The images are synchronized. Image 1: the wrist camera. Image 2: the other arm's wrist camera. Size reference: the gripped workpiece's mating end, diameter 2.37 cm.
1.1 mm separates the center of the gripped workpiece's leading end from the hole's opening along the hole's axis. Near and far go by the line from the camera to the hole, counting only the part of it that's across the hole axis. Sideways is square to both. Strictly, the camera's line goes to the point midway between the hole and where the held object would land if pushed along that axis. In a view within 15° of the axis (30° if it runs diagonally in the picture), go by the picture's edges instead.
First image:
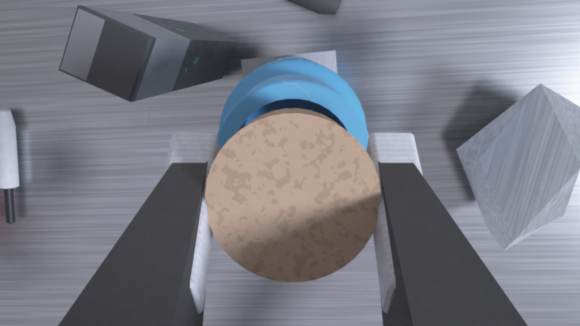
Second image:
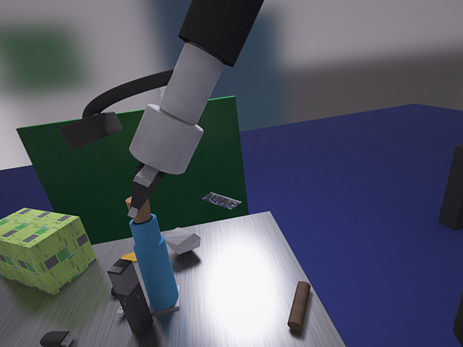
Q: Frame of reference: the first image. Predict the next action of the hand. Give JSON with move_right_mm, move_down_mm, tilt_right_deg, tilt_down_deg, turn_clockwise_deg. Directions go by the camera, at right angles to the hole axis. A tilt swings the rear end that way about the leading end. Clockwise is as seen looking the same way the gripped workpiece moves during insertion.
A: {"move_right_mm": 0.0, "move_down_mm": 0.0, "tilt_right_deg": 0, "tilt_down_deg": 0, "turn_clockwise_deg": 0}
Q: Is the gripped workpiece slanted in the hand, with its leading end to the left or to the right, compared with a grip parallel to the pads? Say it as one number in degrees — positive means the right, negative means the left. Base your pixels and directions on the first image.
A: 0
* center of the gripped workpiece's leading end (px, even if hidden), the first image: x=292, y=161
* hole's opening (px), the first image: x=292, y=160
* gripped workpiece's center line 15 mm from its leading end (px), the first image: x=292, y=180
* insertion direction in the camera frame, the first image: [0.00, -0.22, 0.98]
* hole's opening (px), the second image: x=142, y=219
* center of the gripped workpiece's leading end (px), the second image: x=142, y=218
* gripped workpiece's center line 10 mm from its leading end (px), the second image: x=140, y=211
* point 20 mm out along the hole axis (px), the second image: x=138, y=204
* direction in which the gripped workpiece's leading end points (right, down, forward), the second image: [0.15, 0.94, 0.30]
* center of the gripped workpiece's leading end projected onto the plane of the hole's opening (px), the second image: x=142, y=219
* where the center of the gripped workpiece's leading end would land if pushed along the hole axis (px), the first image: x=292, y=160
